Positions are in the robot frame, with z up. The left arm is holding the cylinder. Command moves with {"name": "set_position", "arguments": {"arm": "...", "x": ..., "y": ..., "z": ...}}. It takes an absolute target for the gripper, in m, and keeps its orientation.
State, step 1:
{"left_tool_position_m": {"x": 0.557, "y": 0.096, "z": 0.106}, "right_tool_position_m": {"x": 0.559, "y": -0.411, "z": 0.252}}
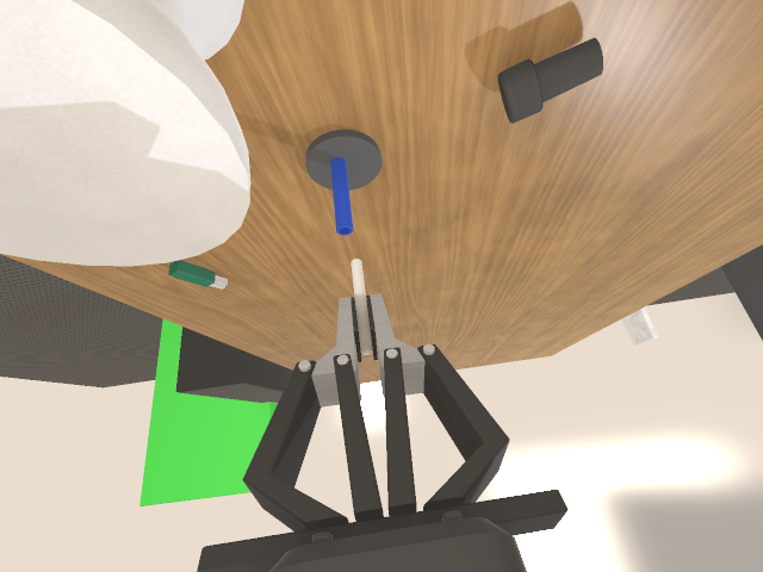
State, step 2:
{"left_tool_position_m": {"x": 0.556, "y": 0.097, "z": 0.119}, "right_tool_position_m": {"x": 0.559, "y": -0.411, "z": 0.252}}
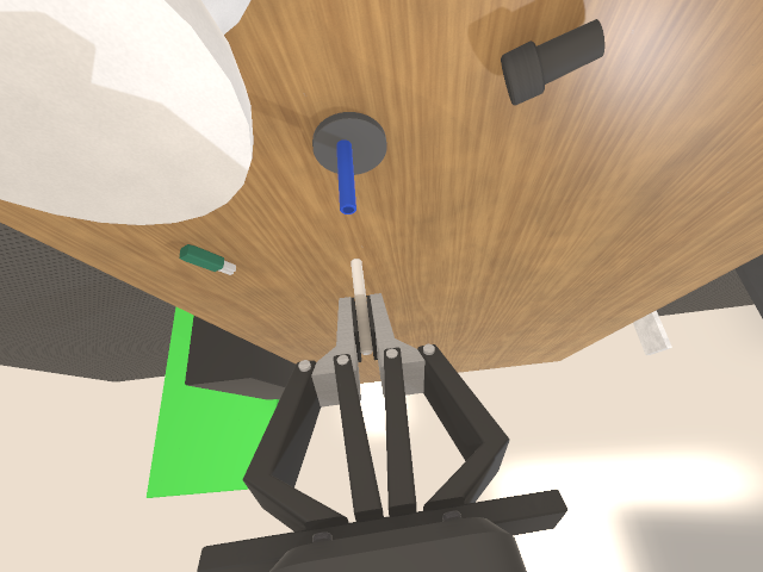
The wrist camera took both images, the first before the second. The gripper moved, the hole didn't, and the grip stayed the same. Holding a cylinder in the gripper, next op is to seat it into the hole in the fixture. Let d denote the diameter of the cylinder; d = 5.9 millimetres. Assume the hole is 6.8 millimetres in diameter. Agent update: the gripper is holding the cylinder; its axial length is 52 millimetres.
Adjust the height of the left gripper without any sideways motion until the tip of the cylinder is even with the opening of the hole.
{"name": "set_position", "arguments": {"arm": "left", "x": 0.556, "y": 0.097, "z": 0.086}}
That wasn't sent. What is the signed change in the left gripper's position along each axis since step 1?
{"x": -0.001, "y": 0.001, "z": 0.013}
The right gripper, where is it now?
{"x": 0.559, "y": -0.411, "z": 0.252}
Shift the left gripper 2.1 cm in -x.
{"name": "set_position", "arguments": {"arm": "left", "x": 0.535, "y": 0.097, "z": 0.119}}
